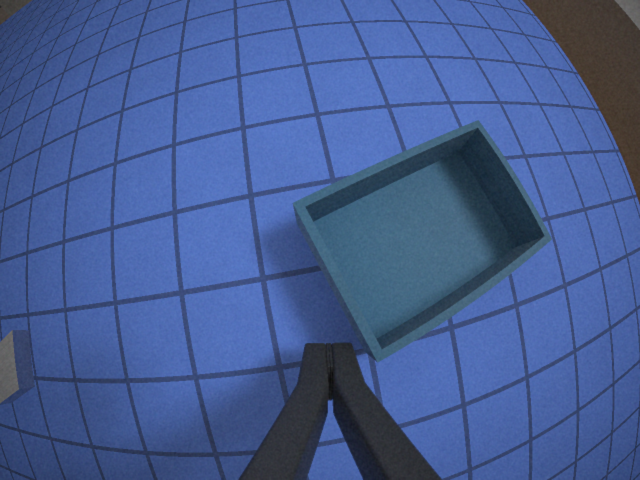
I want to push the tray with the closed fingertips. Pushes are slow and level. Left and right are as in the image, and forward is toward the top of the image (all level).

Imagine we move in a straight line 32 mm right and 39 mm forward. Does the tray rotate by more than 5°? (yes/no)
no

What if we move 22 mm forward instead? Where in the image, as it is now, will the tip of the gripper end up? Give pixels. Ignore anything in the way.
(328, 311)
